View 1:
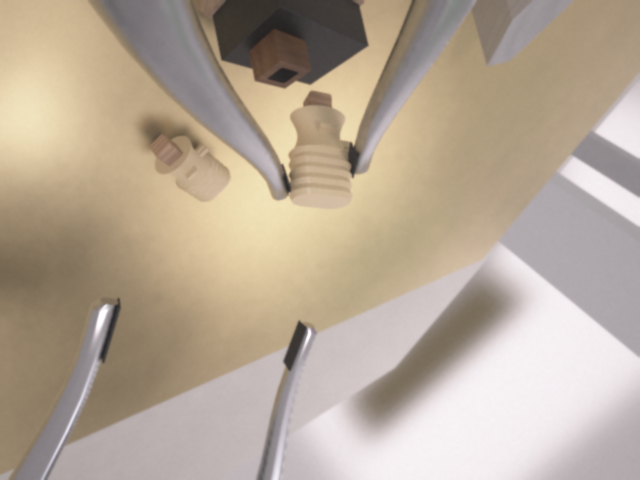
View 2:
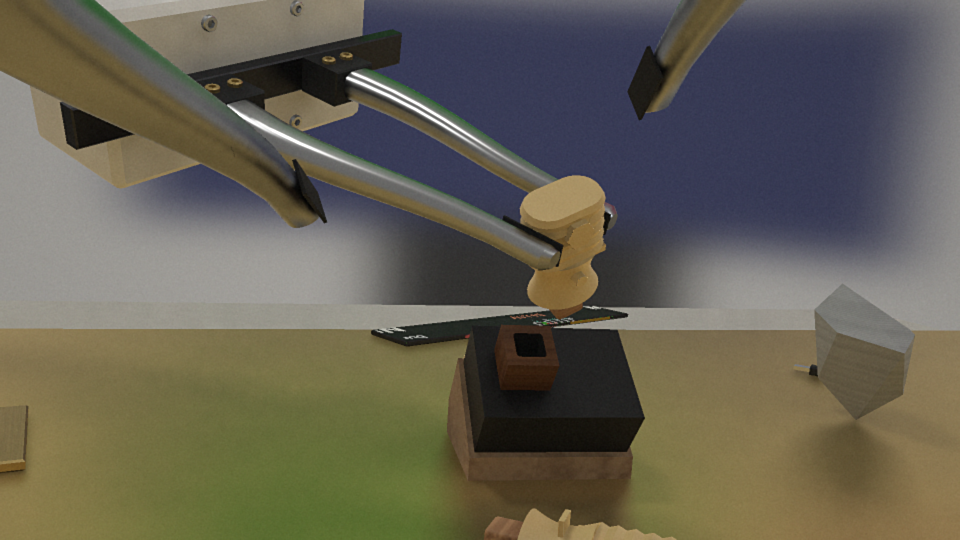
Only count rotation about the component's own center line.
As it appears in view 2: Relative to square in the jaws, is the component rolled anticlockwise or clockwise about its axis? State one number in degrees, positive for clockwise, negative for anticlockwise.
23
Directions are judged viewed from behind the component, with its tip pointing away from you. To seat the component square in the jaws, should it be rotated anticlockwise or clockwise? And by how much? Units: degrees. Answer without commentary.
anticlockwise, 23°
